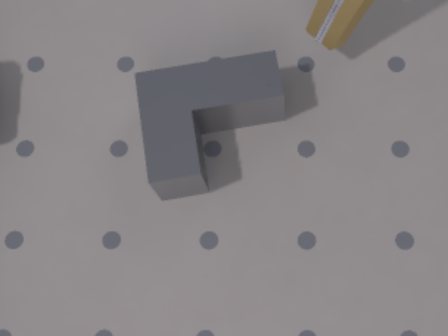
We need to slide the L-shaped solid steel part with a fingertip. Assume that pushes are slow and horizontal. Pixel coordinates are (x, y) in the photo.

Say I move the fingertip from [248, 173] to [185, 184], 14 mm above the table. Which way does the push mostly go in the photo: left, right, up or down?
left

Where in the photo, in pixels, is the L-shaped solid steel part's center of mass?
[201, 116]

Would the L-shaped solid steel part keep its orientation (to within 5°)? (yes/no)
no
